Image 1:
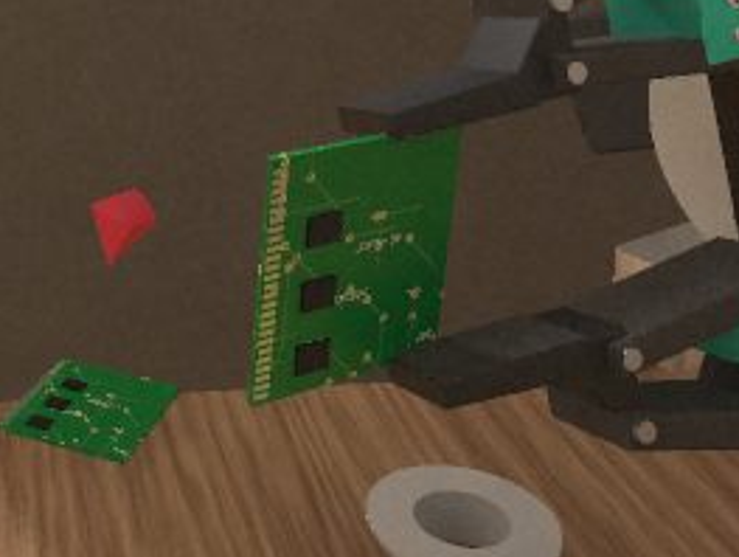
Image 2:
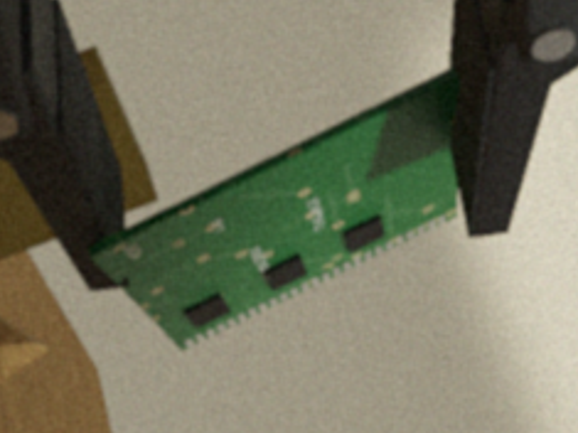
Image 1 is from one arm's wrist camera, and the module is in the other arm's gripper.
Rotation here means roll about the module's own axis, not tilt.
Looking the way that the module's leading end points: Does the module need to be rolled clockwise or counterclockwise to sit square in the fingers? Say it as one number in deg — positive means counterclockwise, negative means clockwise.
-17

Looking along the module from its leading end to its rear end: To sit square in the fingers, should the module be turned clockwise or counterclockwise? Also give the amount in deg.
counterclockwise, 17°

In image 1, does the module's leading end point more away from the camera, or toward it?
toward
